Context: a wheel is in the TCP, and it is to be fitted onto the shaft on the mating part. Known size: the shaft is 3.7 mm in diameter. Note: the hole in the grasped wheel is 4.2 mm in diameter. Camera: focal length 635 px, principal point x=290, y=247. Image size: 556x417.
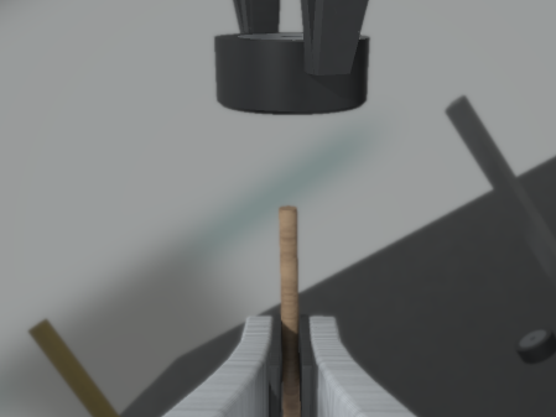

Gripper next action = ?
Tilt the wheel's tail end 3.1 deg away from the camera, pivoting on its leading end. Move the wheel 1.0 mm left. Then push it straight on.
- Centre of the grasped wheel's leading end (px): x=291, y=102
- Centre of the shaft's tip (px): x=288, y=208
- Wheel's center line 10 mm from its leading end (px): x=291, y=47
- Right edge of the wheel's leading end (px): x=366, y=102
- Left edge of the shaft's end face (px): x=278, y=208
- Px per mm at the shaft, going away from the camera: 1.3
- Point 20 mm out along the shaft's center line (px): x=286, y=105
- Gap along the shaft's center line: 20.5 mm
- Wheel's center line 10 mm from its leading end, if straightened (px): x=290, y=47
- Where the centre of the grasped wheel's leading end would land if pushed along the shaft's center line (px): x=293, y=208
